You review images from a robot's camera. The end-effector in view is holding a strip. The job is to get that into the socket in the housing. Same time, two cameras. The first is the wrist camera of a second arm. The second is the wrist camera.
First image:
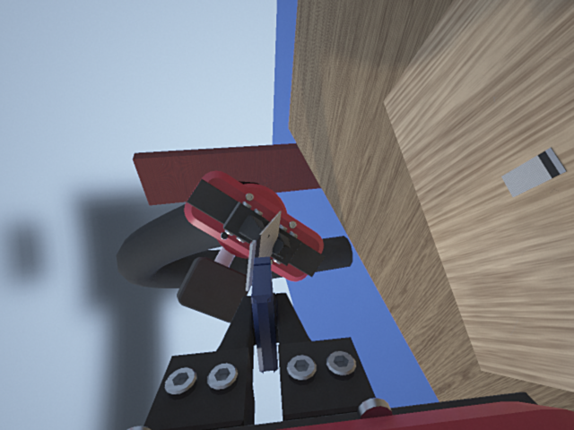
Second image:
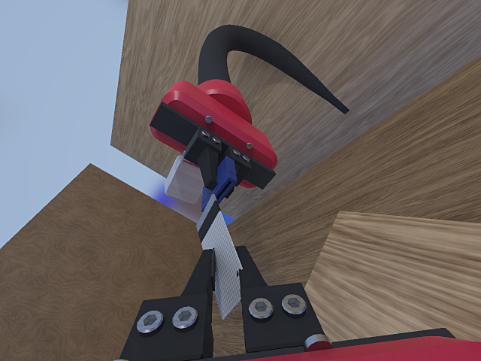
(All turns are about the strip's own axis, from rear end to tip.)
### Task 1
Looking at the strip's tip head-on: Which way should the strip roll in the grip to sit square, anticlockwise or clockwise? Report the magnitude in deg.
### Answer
28.8 degrees clockwise

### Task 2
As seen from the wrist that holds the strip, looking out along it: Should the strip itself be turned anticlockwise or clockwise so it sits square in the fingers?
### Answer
Anticlockwise

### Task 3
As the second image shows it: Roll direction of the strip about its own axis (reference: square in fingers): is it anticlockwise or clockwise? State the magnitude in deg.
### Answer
28.8 degrees clockwise

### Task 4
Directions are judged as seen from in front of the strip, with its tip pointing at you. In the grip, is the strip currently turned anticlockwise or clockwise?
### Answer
Anticlockwise
